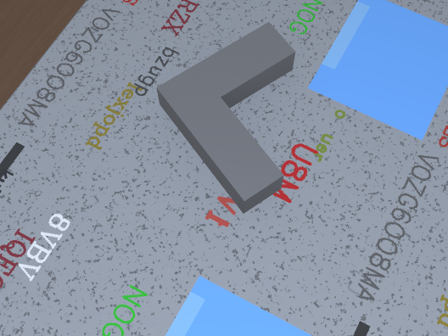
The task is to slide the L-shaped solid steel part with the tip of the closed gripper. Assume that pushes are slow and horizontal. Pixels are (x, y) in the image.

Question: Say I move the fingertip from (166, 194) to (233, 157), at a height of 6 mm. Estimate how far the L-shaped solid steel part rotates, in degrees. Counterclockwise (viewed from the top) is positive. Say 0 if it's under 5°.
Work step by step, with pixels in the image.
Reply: In the image, it goes mostly right.
The center of mass is at (229, 109). Projected to the push's height, it's at (228, 113).
The push's line passes below the center of mass.
Pushing right, below the center of mass, turns it counterclockwise.
Answer: 19
